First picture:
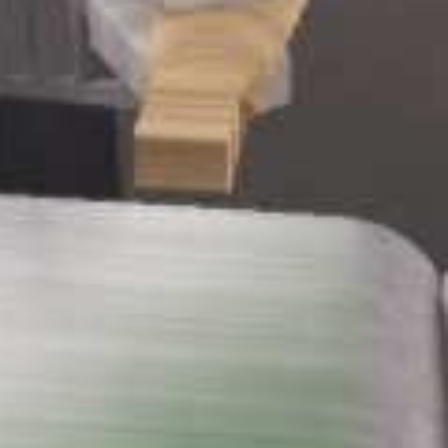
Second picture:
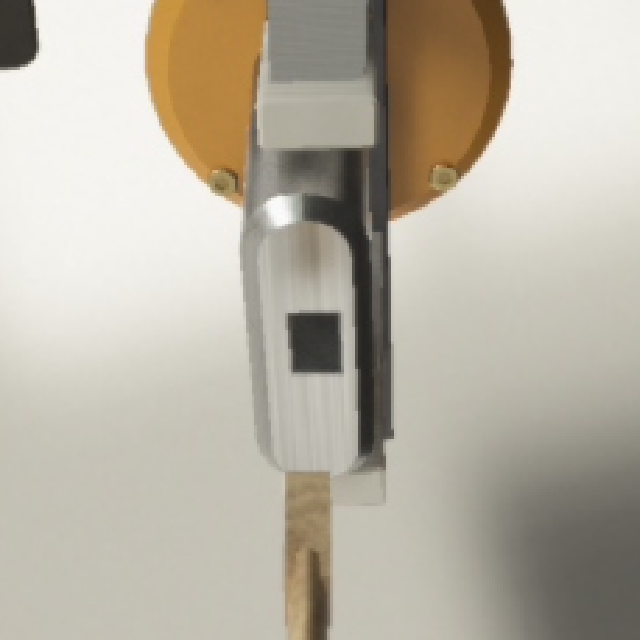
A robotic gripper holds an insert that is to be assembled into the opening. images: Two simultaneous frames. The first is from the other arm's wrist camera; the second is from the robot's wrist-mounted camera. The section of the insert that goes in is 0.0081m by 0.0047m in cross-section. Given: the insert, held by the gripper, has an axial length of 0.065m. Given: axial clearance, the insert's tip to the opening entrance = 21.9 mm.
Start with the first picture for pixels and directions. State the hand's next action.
Tilt the insert's tail end 2 deg left, pivoting on its tip. Shift the insert 3.1 mm left and 1.3 mm to the far side. Then guide it straight in.
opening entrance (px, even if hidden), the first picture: (110, 293)
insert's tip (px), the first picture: (181, 164)
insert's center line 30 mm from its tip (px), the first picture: (218, 39)
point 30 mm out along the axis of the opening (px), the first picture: (150, 131)
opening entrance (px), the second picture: (315, 344)
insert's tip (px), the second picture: (308, 495)
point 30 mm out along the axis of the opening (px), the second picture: (313, 527)
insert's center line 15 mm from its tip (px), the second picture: (308, 602)
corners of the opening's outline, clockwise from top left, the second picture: (288, 314), (339, 313), (341, 373), (292, 375)
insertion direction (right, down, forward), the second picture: [-0.03, -0.66, 0.75]
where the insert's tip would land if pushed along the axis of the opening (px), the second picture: (310, 366)
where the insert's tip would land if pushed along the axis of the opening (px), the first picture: (155, 286)
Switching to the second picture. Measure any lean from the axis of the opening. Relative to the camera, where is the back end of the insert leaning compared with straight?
Away from the camera
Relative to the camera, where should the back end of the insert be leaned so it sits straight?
Toward the camera
